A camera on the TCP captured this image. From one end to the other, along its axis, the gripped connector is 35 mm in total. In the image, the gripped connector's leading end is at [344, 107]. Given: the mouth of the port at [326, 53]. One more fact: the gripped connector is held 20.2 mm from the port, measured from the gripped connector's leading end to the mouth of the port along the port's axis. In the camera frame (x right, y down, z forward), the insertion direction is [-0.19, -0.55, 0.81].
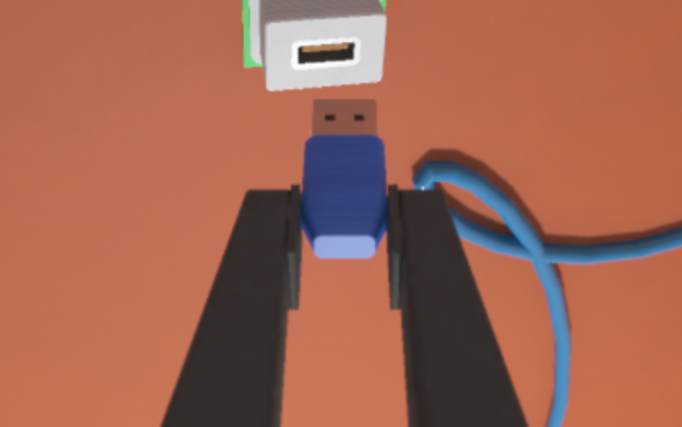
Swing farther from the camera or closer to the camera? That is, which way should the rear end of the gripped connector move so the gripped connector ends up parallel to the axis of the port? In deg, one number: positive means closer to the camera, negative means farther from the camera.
-3

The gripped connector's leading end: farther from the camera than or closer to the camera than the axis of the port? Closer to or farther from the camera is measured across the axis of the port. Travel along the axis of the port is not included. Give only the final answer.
closer

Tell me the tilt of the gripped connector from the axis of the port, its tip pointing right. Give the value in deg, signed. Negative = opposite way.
+11

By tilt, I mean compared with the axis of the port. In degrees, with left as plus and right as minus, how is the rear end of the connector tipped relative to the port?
+11°
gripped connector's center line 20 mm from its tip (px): [344, 180]
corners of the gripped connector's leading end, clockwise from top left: [312, 98], [376, 98], [375, 117], [313, 117]
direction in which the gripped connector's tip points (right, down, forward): [0.00, -0.55, 0.83]
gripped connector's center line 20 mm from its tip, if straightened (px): [366, 180]
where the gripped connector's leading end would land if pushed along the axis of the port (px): [326, 48]
